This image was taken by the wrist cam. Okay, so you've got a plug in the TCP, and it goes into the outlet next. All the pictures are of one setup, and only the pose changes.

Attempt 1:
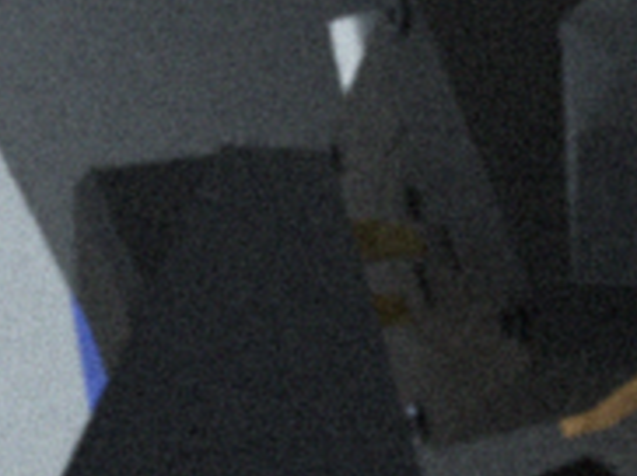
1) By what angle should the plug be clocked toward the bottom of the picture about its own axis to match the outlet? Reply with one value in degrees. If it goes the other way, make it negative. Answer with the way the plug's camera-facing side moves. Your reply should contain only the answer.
29

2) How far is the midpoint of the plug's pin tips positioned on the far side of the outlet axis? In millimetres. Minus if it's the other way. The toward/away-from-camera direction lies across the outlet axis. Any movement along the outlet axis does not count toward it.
6

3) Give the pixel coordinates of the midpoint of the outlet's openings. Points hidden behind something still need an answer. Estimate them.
(425, 237)

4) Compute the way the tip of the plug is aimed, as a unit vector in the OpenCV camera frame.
[0.92, -0.12, 0.37]

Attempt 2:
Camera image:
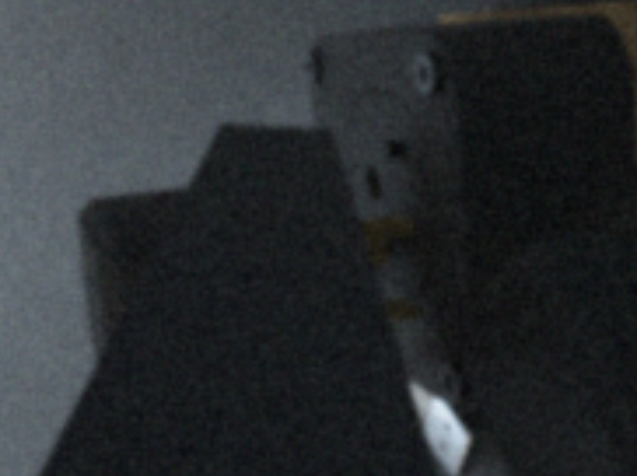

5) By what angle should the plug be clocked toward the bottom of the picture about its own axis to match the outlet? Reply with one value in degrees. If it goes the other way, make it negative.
-2

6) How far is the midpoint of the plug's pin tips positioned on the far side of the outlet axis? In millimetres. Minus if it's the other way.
-1

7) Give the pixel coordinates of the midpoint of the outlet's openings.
(387, 188)

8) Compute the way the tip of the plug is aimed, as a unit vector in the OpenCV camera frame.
[0.96, -0.12, 0.27]

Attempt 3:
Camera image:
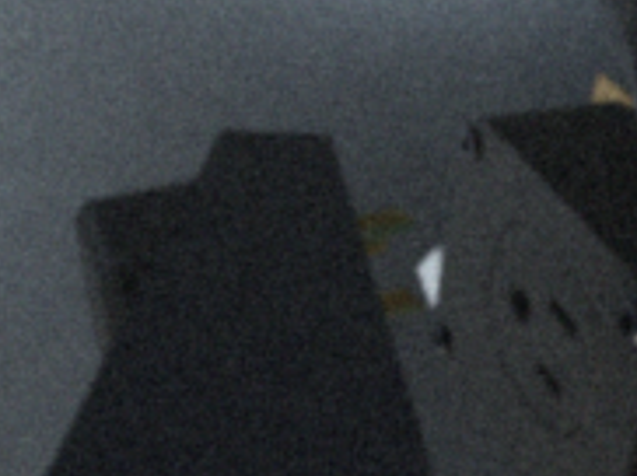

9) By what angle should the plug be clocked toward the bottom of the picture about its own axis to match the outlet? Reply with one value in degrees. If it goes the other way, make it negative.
18

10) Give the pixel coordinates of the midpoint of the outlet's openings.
(538, 328)

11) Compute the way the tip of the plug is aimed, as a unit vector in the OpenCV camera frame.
[0.94, -0.19, 0.27]
